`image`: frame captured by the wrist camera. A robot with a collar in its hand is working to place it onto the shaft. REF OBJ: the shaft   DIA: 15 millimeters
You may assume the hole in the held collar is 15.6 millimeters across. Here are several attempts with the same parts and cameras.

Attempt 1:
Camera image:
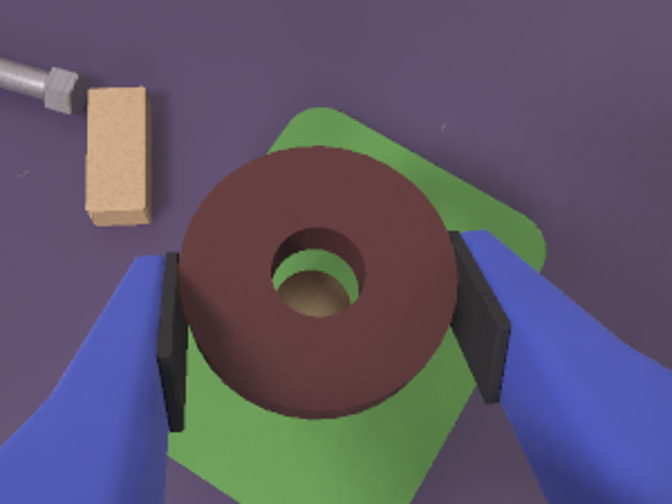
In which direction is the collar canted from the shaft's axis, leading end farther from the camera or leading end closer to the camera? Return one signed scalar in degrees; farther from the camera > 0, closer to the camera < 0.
0
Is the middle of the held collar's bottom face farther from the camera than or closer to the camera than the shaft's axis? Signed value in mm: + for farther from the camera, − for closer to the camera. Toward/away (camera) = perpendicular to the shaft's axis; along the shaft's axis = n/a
0.0
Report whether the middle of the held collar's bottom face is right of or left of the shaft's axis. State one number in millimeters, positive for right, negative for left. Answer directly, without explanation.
0.0
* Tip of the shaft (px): (311, 306)
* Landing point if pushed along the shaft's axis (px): (311, 306)
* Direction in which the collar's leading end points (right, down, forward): [-0.03, 0.29, 0.96]

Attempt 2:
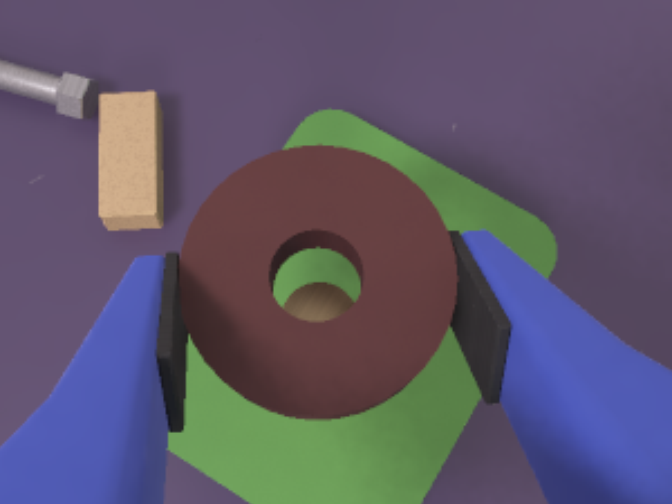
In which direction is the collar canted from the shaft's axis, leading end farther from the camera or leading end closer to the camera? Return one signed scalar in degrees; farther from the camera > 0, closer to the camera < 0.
3
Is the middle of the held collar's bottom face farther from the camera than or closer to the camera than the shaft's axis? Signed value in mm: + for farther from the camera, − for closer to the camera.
2.0
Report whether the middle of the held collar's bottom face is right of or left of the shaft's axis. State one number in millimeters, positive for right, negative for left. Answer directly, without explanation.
-1.3
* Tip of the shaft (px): (319, 319)
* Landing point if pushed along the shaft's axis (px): (314, 308)
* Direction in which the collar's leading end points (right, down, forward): [0.05, 0.22, 0.98]

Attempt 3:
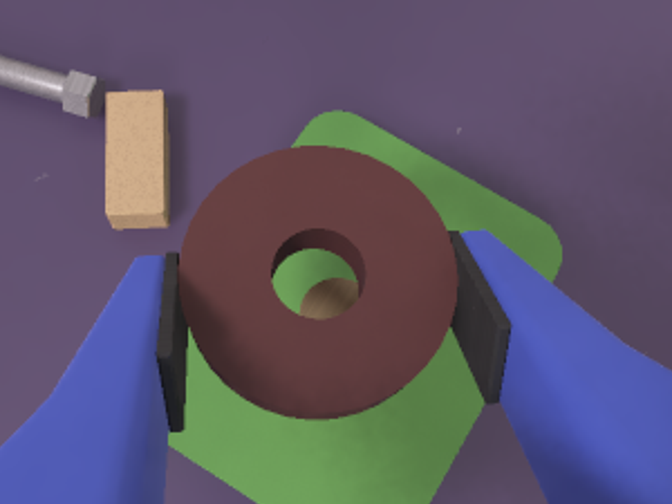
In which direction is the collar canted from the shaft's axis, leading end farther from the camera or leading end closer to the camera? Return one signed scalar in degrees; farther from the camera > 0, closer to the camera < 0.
1
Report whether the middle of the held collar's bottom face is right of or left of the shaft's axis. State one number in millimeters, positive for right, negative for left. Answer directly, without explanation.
-5.3
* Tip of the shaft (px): (338, 314)
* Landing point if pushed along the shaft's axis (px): (311, 308)
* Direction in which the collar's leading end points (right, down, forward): [-0.03, 0.26, 0.97]

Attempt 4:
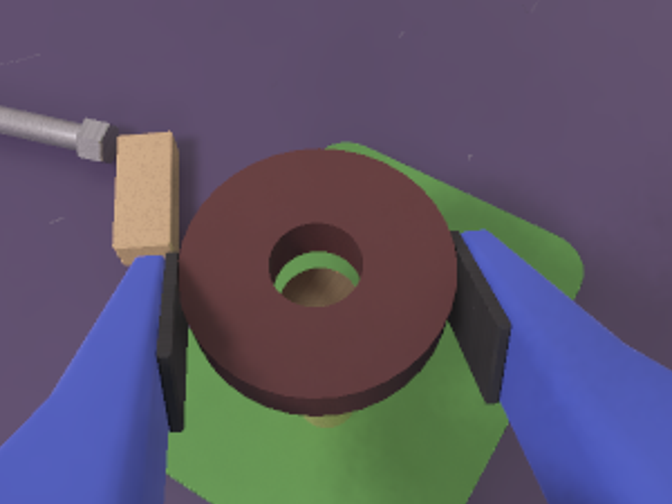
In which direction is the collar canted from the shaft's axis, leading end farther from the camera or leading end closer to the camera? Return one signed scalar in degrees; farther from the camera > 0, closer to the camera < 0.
0
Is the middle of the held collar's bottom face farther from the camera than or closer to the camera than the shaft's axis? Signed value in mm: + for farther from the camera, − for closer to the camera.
0.0
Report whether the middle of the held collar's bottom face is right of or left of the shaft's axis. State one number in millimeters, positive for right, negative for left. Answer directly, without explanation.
-0.1
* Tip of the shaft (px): (319, 303)
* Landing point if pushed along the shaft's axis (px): (318, 303)
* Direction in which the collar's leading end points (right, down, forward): [0.07, 0.41, 0.91]
